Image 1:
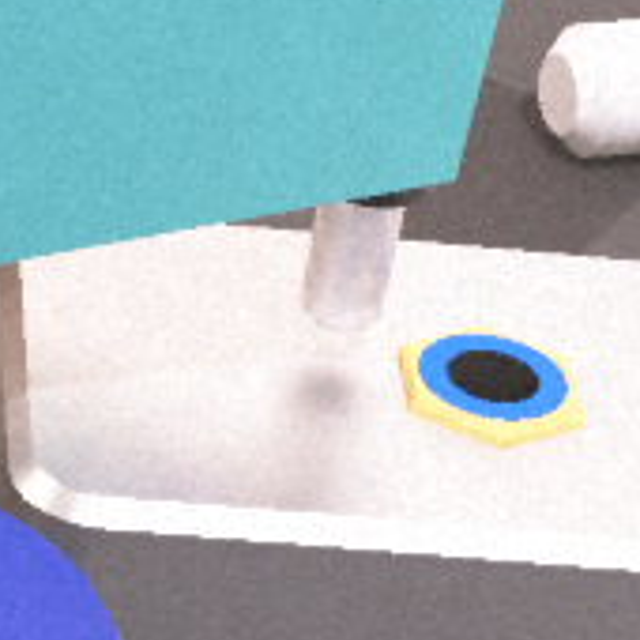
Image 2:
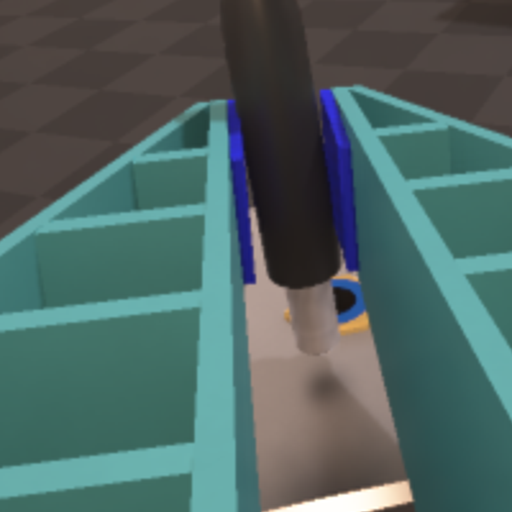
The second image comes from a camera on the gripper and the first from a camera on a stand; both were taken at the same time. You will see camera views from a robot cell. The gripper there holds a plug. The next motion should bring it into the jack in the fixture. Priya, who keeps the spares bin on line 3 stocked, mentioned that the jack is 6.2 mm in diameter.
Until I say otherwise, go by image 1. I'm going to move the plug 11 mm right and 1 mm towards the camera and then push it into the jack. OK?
Yes. It's already straight, so go ahead.
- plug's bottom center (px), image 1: (339, 316)
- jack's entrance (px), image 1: (492, 376)
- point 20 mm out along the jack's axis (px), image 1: (550, 113)
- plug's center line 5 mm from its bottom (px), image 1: (352, 251)
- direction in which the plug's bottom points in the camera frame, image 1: [-0.14, 0.84, 0.53]
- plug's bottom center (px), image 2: (318, 344)
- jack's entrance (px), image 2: (333, 301)
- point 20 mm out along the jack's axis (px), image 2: (312, 164)
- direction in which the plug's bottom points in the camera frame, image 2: [0.15, 0.94, 0.30]
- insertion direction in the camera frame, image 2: [0.14, 0.94, 0.30]
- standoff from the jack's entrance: 1 mm
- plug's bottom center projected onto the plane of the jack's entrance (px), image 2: (320, 355)
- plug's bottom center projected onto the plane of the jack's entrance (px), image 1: (335, 335)

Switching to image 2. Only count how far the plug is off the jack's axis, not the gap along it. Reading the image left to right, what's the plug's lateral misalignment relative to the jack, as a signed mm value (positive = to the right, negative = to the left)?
-3 mm

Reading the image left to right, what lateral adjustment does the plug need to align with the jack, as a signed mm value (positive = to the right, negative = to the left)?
+3 mm
